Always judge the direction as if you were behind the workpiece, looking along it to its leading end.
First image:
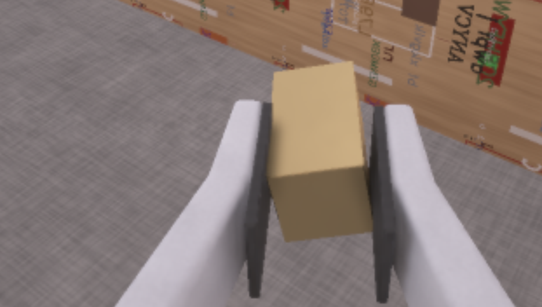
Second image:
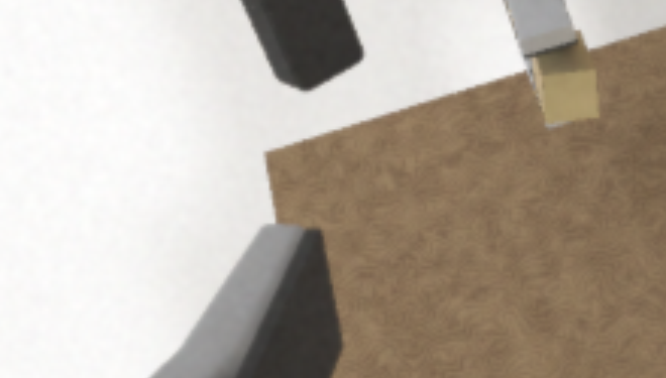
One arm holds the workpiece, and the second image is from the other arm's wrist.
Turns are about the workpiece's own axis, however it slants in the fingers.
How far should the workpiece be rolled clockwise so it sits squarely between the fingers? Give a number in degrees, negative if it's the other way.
10
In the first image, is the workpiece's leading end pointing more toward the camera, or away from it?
away
